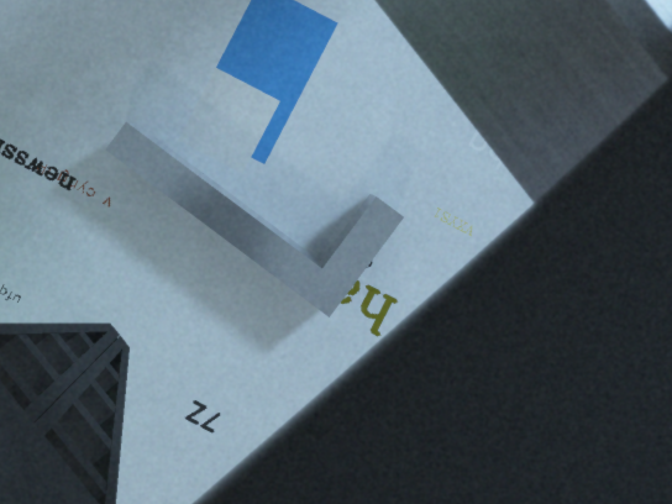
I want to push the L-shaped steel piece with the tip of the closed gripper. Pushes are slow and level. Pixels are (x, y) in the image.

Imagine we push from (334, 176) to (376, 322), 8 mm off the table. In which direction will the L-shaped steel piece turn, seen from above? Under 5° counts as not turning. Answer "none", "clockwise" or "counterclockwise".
clockwise

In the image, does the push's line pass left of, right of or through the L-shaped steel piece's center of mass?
Right of it

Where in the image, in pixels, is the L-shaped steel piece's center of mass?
(261, 222)
